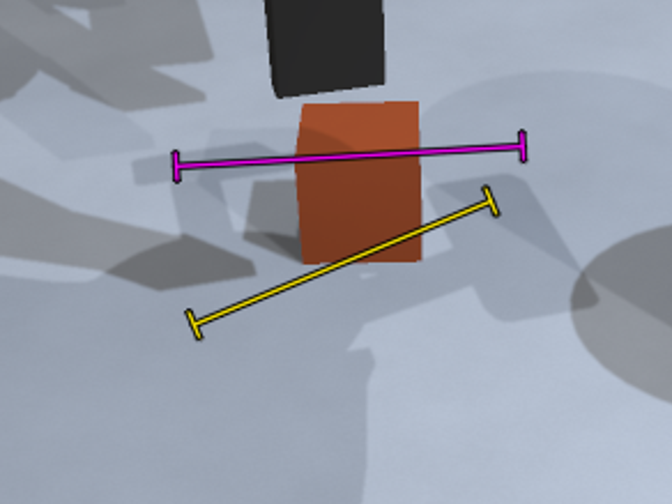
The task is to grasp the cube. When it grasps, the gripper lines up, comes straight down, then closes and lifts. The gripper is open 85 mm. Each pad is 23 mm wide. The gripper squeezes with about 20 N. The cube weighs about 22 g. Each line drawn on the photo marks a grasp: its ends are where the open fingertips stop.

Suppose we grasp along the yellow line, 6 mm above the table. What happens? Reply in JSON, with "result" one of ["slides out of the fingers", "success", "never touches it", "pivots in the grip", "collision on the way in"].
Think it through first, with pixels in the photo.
Open fingertips: (194, 324) and (490, 201)
Way in: clear.
The fingers overlap it by 23 mm from their tips.
They meet a corner or a slope.
That's too steep for friction to hold.
Answer: {"result": "slides out of the fingers"}
